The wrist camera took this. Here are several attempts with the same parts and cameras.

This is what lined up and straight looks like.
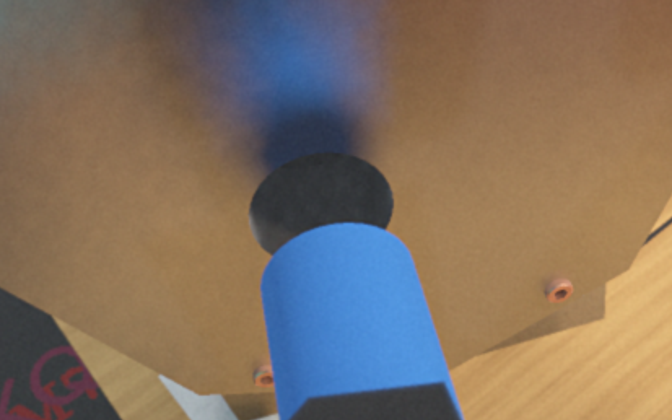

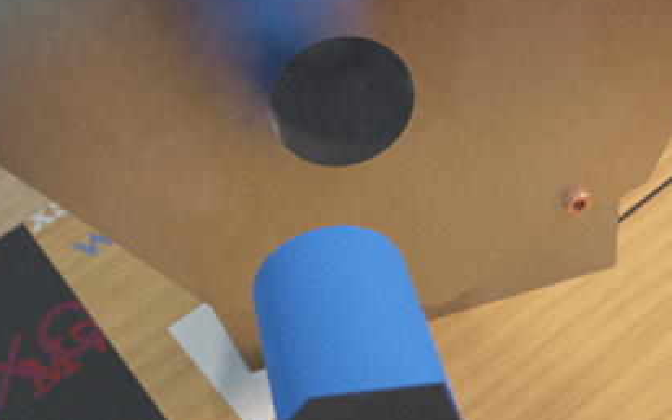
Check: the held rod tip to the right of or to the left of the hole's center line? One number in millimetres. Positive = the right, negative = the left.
-6.9
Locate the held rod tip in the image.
(330, 285)

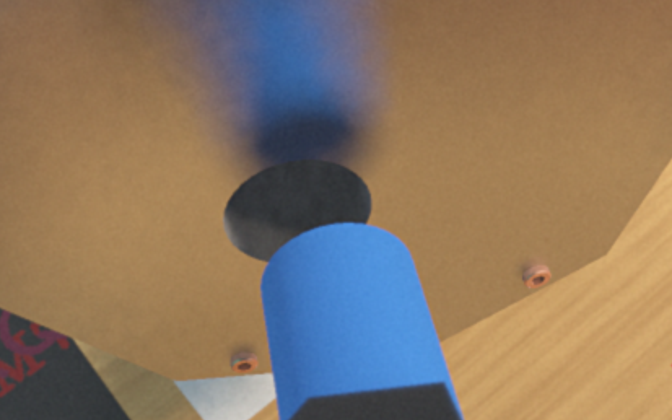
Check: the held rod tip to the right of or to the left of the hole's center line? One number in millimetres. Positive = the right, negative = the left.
+2.8
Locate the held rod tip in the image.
(338, 282)

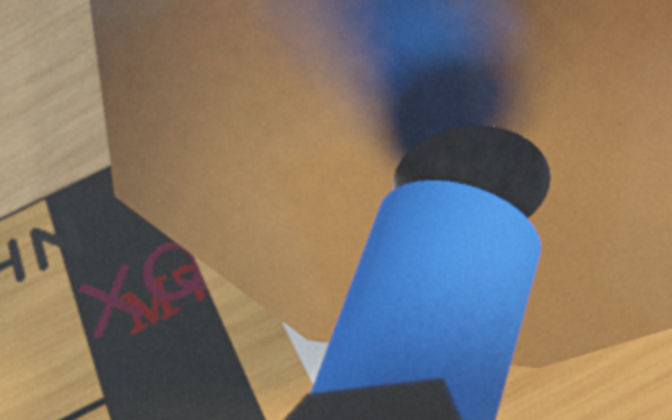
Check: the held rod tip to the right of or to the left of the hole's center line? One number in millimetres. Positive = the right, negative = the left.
-1.7
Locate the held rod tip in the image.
(457, 235)
